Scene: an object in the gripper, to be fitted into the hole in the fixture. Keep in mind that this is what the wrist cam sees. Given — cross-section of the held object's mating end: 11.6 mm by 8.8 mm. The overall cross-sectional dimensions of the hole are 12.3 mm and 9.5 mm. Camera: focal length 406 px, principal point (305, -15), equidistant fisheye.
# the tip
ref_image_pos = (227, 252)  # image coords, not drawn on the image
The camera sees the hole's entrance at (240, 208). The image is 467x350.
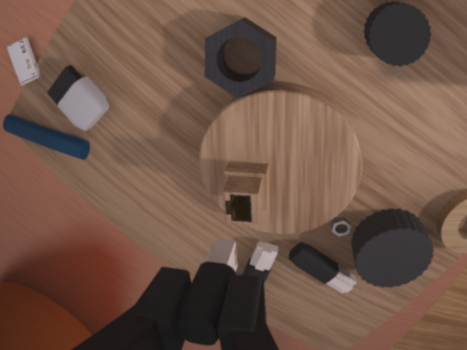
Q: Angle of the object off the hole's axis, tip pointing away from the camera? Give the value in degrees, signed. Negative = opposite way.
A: 1
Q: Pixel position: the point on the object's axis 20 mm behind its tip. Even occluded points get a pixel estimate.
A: (214, 285)
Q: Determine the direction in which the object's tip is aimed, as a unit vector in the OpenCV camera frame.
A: [0.04, 0.02, 1.00]
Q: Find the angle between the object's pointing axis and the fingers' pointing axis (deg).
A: 3
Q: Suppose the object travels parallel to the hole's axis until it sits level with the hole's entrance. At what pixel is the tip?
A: (240, 208)
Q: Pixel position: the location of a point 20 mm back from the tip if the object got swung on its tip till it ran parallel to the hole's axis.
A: (217, 287)
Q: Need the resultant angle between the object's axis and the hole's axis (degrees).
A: 3
